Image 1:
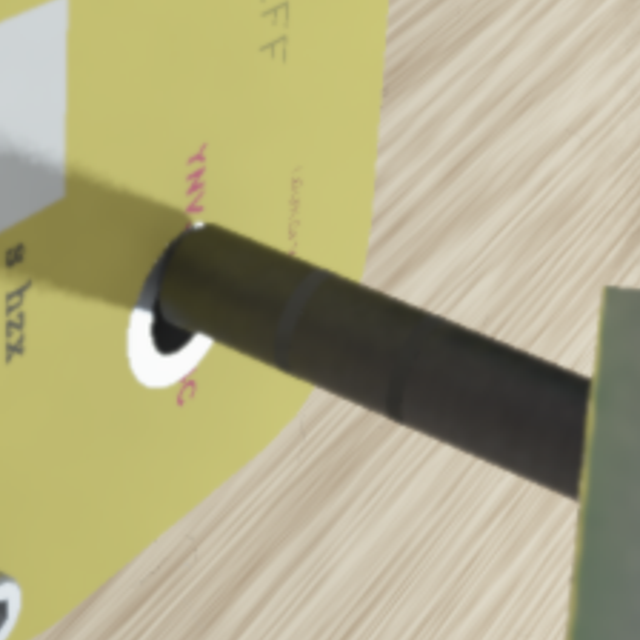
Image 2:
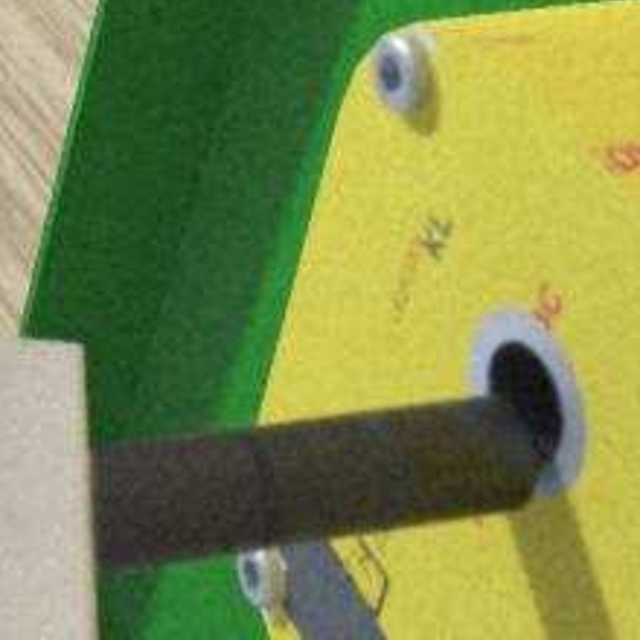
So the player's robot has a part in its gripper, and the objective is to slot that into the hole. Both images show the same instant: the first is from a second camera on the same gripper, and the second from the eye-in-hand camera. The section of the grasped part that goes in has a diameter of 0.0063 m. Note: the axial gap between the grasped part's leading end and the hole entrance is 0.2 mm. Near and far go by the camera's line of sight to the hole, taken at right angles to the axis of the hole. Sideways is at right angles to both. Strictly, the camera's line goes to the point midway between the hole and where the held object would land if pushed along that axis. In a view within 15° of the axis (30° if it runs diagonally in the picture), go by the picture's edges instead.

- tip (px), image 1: (180, 267)
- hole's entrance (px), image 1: (183, 303)
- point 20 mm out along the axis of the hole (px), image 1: (468, 416)
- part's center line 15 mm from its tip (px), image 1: (393, 358)
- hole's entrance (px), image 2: (524, 401)
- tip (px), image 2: (514, 450)
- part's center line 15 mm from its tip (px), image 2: (274, 485)
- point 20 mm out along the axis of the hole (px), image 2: (195, 459)
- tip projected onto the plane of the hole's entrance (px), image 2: (518, 450)
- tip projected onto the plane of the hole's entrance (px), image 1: (177, 266)
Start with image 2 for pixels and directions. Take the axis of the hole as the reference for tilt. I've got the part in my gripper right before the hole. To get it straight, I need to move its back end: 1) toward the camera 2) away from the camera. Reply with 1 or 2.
2
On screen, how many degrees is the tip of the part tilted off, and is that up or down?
2°, down
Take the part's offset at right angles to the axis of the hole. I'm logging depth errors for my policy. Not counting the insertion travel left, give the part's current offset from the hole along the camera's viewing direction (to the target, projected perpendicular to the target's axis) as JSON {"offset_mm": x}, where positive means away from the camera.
{"offset_mm": 2}
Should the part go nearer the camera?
Yes
